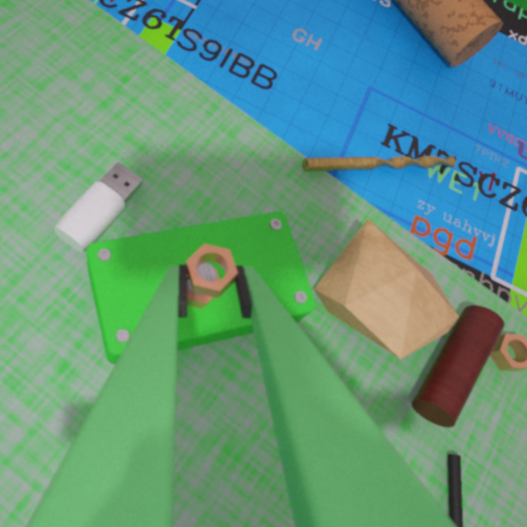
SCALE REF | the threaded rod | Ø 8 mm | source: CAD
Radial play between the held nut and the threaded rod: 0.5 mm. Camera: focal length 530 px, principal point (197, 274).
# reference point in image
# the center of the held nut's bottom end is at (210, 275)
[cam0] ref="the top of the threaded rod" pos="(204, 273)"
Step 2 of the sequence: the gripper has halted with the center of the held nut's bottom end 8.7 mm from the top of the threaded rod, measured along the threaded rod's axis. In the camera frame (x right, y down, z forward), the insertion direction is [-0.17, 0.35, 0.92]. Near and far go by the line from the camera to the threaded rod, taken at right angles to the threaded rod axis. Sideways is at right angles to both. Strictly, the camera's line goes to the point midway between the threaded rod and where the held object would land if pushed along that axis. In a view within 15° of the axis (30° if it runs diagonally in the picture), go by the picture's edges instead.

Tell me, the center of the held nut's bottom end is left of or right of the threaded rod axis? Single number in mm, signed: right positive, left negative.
1.9
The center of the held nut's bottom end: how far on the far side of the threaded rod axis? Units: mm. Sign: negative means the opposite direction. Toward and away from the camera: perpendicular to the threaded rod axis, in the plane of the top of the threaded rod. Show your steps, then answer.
Lower end at (210, 275), threaded rod at (204, 273)
Gap along the axis ≈ 8.7 mm
Pushed straight on, it lands at (205, 285)
Its miss has a component of 10.1 px closer to the camera
Scale that way ≈ 2.99 px/mm
Offset = 10.1 / 2.99 = 3.4 mm
So: -3.4
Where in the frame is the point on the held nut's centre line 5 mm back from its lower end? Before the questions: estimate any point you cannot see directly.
(211, 269)
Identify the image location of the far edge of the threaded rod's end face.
(209, 264)
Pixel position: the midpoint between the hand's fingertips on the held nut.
(210, 271)
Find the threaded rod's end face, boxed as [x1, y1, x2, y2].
[192, 262, 216, 285]
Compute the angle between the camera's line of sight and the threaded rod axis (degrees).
23
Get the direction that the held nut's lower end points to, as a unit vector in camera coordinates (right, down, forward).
[-0.03, 0.37, 0.93]
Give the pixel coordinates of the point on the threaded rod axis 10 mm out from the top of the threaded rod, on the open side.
(210, 261)
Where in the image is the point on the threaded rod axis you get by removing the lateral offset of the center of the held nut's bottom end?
(209, 263)
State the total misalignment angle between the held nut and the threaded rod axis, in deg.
8
